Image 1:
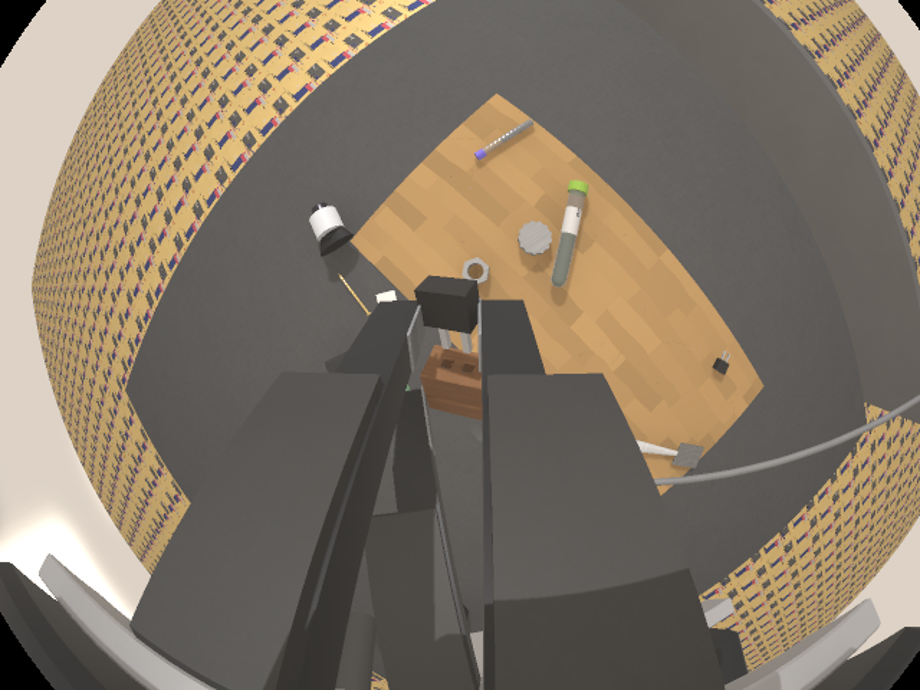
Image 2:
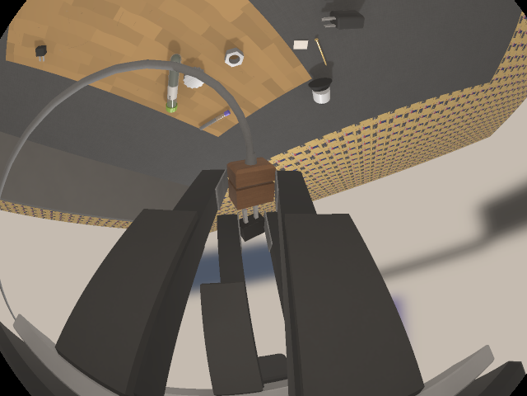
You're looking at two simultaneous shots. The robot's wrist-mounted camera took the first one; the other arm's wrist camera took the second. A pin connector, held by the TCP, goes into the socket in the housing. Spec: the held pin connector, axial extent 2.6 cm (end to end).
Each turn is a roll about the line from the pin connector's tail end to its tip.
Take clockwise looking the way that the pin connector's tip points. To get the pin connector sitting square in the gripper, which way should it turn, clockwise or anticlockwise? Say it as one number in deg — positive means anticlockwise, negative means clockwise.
22
